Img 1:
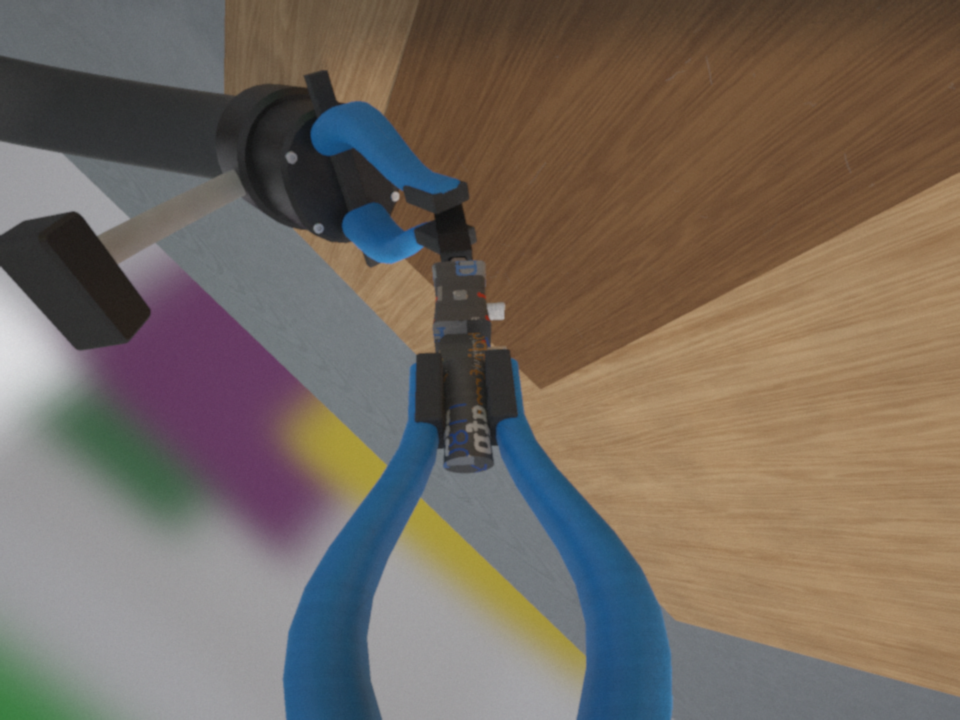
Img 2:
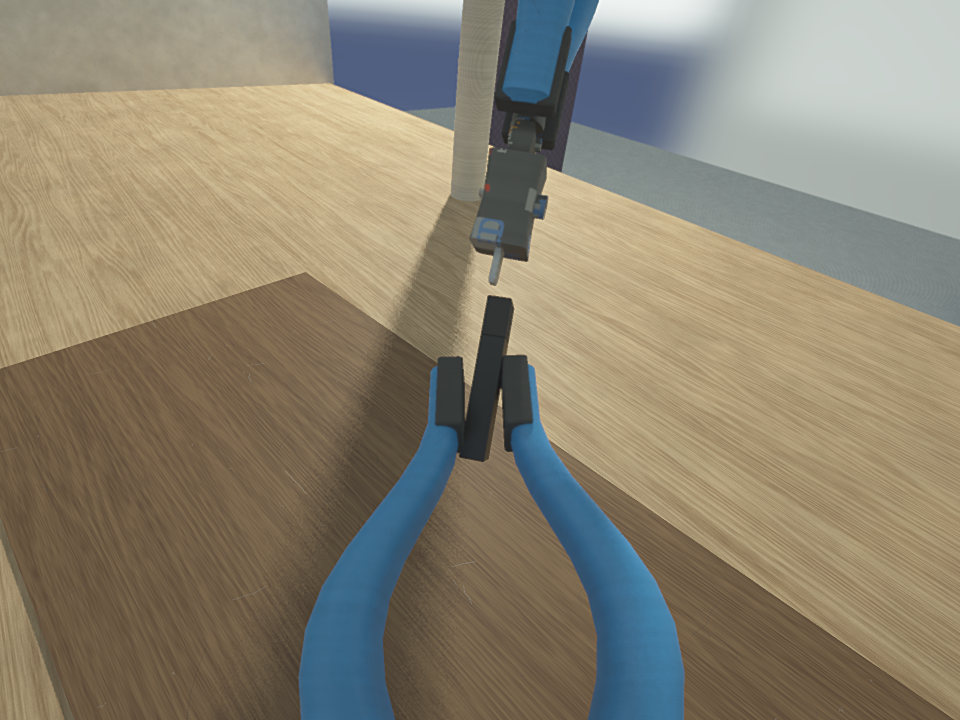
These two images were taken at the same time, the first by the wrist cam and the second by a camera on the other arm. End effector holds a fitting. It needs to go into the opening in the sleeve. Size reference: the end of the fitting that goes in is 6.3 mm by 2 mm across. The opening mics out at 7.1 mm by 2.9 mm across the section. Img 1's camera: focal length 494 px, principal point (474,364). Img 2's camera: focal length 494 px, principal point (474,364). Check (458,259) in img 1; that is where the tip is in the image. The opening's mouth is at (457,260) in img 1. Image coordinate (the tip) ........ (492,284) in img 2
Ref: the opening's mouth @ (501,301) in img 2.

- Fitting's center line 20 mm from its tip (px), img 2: (507,213)
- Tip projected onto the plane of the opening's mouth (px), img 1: (457,251)
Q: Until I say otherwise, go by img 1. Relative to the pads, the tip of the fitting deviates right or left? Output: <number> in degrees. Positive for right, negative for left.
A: 0
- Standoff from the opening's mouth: 4.4 mm
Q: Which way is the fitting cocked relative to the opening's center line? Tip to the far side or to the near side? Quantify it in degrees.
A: 3° to the near side
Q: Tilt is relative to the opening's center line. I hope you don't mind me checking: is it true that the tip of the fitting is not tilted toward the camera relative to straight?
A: No
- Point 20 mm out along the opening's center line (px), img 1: (464,299)
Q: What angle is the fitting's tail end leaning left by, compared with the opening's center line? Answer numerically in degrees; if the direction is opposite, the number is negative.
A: 5
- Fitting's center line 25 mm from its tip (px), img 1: (461,315)
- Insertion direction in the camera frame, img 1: [-0.14, -0.75, 0.64]
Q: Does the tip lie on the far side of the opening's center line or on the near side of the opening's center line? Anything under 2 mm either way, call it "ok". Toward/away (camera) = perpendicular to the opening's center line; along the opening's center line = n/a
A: Near side
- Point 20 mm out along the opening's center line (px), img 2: (513,231)
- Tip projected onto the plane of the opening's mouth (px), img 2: (489,299)
